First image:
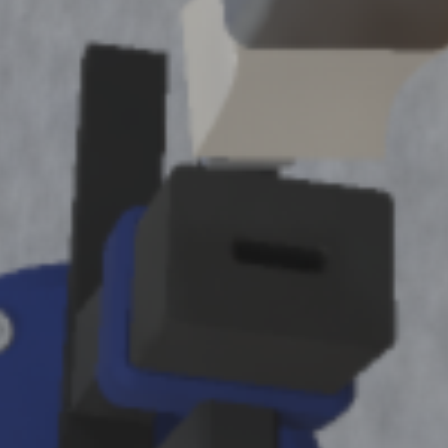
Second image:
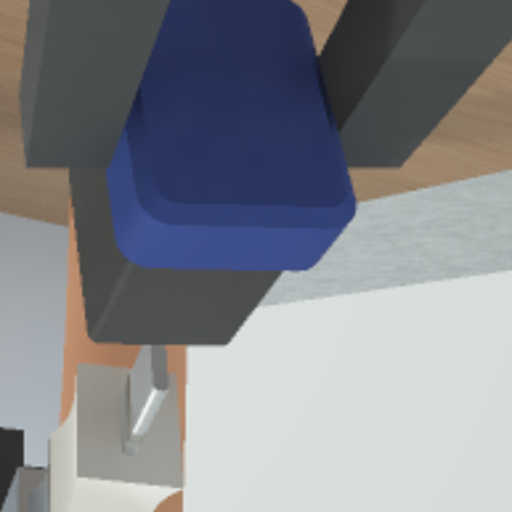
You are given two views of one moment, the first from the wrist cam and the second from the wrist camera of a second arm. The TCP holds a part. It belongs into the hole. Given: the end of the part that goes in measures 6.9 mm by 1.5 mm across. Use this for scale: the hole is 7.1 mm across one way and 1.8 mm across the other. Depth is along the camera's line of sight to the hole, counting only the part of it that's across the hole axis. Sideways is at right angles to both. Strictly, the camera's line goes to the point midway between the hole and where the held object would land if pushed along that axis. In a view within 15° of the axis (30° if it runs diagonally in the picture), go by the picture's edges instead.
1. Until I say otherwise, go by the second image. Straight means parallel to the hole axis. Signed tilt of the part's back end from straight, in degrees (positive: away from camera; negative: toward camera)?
-2°
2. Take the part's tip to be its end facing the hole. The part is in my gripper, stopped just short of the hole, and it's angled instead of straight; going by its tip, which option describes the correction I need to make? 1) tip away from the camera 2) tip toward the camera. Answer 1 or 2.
2
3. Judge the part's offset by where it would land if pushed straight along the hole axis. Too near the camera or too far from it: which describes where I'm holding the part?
Too near the camera.
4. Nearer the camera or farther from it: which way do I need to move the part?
Farther from it.
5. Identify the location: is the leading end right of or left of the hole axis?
right
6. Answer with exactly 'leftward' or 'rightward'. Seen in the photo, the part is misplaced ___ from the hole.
rightward
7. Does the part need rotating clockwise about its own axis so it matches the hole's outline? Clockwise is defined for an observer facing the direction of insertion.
yes
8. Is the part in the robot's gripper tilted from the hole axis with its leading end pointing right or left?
left
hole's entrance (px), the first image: (281,254)
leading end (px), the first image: (247,159)
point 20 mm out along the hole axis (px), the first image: (350,175)
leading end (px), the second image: (159,358)
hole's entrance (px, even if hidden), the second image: (146,251)
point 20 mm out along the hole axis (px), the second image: (97,344)
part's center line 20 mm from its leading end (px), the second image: (118,444)
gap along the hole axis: 1.11 cm
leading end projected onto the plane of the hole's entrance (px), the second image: (192,306)
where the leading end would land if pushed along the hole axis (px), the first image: (215,203)
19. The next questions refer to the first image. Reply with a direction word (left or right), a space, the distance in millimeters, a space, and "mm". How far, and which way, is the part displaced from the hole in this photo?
left 4.8 mm
